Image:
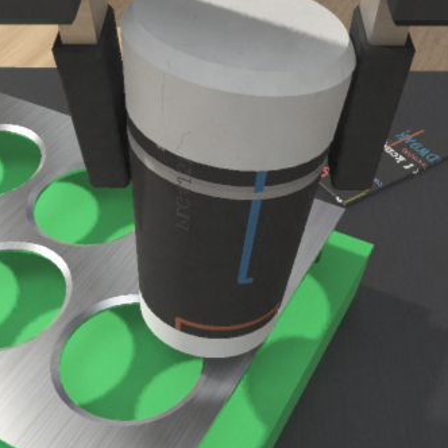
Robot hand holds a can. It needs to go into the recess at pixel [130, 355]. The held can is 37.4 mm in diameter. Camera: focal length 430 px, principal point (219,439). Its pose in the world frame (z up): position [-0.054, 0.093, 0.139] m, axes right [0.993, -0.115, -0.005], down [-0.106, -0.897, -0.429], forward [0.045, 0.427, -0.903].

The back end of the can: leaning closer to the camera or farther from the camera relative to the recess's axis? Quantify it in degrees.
2° farther
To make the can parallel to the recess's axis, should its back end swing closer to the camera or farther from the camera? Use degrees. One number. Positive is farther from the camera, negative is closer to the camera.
-2
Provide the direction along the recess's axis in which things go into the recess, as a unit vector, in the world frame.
[0.00, 0.00, -1.00]
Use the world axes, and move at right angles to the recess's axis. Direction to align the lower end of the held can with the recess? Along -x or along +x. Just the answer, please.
-x
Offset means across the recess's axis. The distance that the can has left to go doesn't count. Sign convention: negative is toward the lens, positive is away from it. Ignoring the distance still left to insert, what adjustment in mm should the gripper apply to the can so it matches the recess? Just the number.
-8.9
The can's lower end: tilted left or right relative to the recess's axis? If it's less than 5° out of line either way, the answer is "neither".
Left
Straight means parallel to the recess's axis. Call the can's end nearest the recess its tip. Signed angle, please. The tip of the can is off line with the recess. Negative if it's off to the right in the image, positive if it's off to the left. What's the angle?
7°
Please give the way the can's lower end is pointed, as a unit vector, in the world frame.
[-0.12, -0.03, -0.99]
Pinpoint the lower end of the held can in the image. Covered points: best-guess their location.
(209,308)
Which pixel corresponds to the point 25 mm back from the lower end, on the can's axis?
(218,227)
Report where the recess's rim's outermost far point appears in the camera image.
(124,300)
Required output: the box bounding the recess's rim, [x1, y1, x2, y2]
[57, 300, 202, 418]
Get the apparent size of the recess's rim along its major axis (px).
146
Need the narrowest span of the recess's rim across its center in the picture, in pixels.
117
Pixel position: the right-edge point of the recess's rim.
(201,344)
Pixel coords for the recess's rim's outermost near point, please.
(137,417)
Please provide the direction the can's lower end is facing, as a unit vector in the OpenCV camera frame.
[-0.11, 0.47, 0.88]
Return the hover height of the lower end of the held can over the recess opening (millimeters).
3.5
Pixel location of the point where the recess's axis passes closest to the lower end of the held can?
(128,347)
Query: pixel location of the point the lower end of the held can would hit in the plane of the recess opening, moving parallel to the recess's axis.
(209,317)
